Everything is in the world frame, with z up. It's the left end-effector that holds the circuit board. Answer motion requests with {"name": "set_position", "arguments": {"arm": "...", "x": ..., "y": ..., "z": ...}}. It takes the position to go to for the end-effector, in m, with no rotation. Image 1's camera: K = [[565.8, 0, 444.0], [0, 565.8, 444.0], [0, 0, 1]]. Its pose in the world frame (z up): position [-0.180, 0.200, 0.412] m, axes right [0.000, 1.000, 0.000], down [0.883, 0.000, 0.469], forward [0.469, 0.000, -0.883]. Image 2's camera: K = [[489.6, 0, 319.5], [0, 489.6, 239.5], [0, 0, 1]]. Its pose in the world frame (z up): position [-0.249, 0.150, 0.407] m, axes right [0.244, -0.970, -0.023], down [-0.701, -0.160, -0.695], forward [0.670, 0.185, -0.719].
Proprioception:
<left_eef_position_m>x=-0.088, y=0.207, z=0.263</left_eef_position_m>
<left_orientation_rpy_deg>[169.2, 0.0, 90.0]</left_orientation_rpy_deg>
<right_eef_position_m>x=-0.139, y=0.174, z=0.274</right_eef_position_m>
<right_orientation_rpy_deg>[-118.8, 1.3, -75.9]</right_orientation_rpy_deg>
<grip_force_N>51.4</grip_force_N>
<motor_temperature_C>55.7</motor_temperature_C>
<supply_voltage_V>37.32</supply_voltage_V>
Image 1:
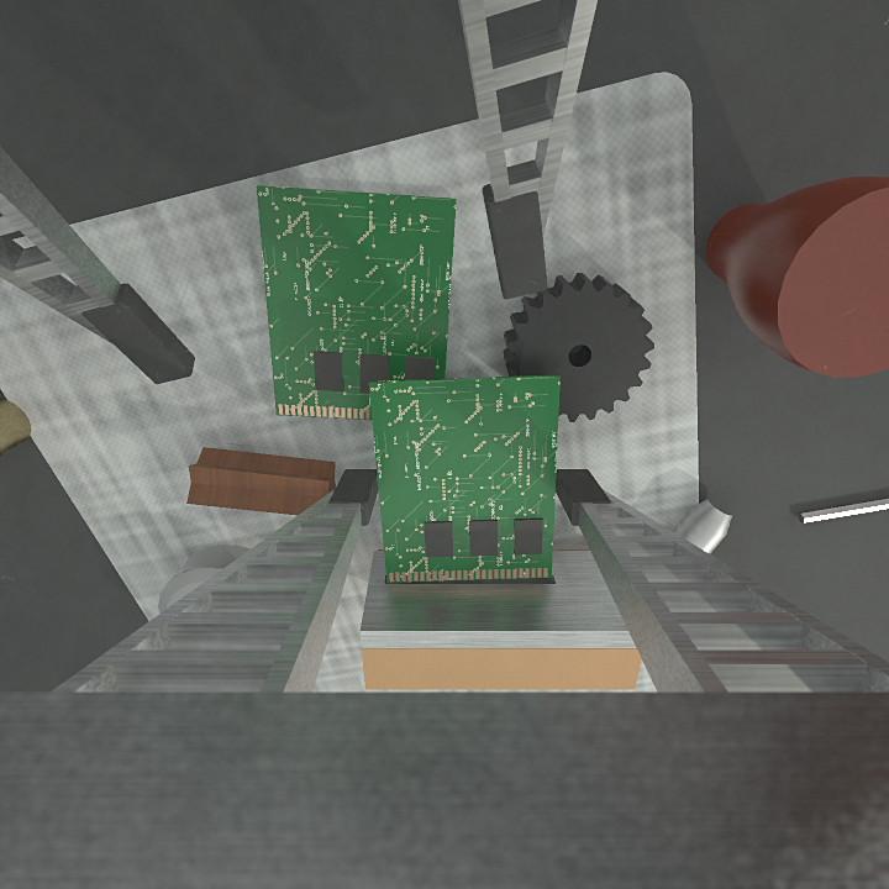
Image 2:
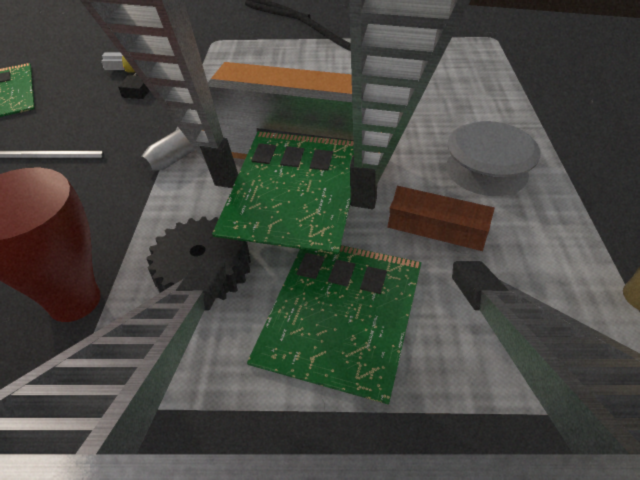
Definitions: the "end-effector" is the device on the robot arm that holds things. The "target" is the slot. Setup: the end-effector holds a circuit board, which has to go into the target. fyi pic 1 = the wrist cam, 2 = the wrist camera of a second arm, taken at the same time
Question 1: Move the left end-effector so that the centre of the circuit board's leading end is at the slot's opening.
{"name": "set_position", "arguments": {"arm": "left", "x": -0.087, "y": 0.207, "z": 0.262}}
